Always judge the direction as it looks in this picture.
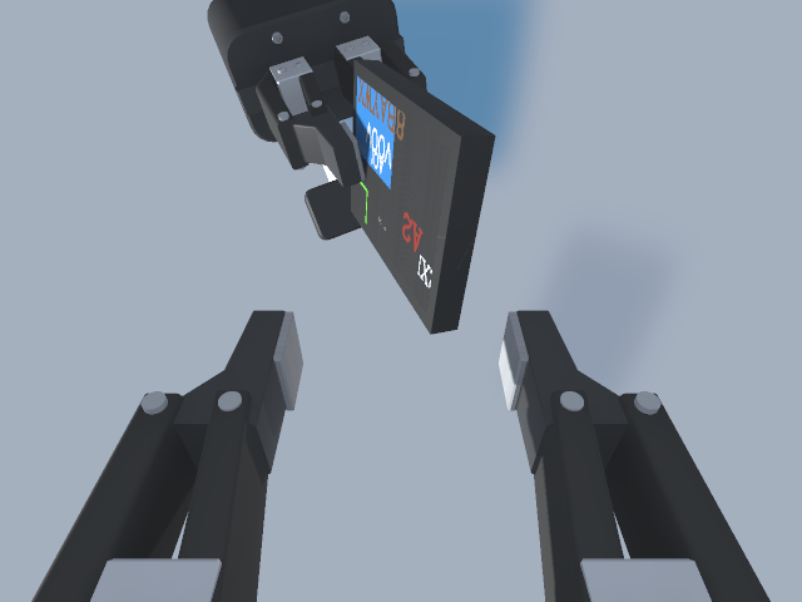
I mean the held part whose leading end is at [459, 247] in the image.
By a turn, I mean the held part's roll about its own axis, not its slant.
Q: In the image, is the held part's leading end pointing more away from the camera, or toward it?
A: Toward
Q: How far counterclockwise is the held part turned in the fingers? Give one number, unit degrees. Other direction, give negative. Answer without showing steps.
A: -17
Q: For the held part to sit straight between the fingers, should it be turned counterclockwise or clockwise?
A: Counterclockwise
